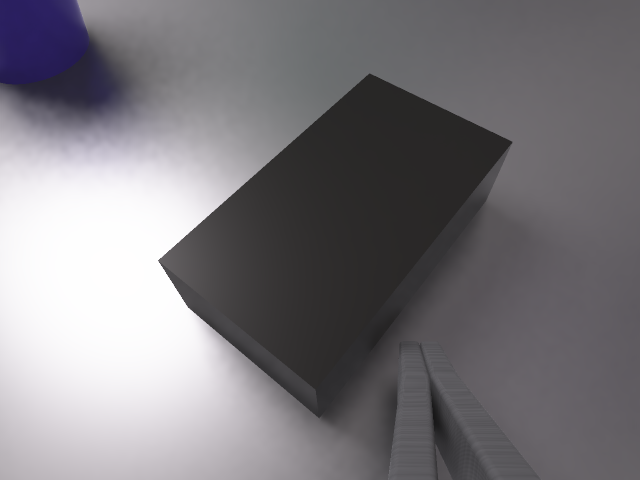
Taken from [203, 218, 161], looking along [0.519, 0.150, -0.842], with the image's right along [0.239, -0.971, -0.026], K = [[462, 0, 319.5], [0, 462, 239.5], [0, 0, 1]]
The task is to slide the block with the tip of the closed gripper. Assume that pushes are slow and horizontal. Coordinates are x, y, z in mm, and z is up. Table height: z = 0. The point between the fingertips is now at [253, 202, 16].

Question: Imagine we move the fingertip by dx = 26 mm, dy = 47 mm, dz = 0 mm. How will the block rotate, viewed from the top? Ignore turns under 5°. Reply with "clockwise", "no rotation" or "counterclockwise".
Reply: clockwise

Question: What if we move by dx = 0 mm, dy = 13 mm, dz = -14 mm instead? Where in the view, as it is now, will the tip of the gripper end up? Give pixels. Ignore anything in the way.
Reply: [373, 368]
